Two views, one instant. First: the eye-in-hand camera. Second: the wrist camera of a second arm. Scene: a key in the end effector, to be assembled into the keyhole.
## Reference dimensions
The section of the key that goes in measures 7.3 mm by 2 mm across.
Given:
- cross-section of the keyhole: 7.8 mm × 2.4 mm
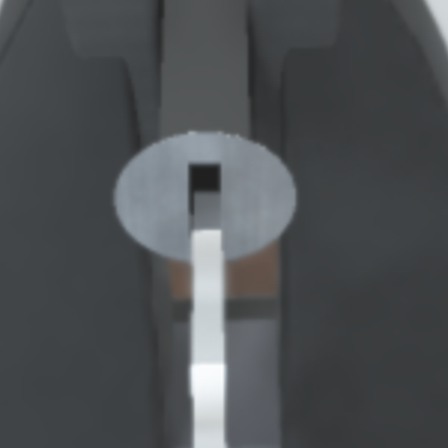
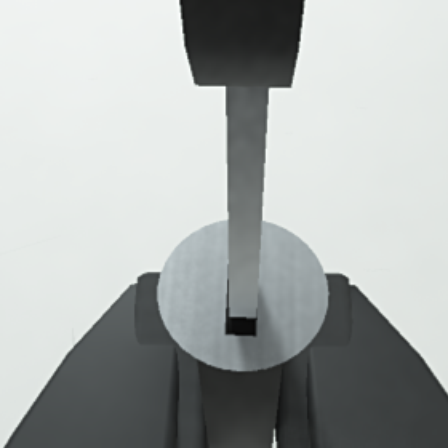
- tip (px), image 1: (207, 203)
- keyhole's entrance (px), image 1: (205, 200)
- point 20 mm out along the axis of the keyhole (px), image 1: (204, 421)
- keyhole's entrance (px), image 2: (242, 289)
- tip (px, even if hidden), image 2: (244, 290)
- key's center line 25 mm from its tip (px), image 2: (249, 57)
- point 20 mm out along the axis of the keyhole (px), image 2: (242, 122)
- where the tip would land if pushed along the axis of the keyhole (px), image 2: (244, 291)
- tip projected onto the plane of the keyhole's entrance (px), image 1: (207, 202)

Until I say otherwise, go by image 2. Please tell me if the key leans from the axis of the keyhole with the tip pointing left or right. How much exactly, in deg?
0 degrees

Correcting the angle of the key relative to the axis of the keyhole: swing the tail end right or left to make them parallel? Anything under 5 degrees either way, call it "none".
none

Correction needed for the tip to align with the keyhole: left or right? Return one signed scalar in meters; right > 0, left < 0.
0.000

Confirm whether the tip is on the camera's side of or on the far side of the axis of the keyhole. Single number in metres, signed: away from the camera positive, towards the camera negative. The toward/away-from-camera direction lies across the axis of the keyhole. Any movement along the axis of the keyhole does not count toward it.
0.000

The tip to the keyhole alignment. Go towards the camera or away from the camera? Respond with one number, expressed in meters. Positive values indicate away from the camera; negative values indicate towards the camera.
0.000

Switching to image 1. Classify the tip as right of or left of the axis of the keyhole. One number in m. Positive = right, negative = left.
0.000

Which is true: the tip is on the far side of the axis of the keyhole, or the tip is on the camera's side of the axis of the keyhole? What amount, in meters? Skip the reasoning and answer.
0.000 m
